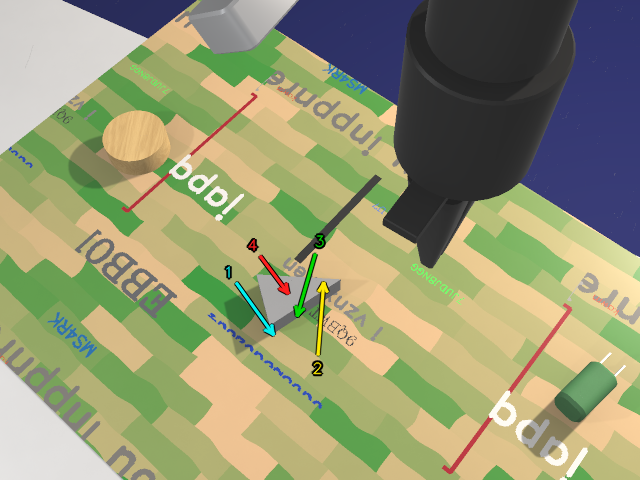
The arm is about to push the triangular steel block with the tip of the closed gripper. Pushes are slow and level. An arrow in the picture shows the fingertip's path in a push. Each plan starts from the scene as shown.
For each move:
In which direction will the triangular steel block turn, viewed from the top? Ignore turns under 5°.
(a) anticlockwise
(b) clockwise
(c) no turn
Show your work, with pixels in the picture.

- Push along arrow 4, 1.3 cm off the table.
Center of mass: (289, 297)
Path: (260, 256) to (287, 292)
The line of the push goes through the center of mass.
The fingertip meets that side 39° from head-on, so it slides along it, and the force ends up right of the center of mass.
That turns it counterclockwise.
Answer: a

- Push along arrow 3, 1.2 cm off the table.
Center of mass: (289, 297)
Path: (315, 254) to (297, 315)
Looking along the push, its line passes 1.0 cm left of the center of mass.
Pushing on the left turns it clockwise.
Answer: b
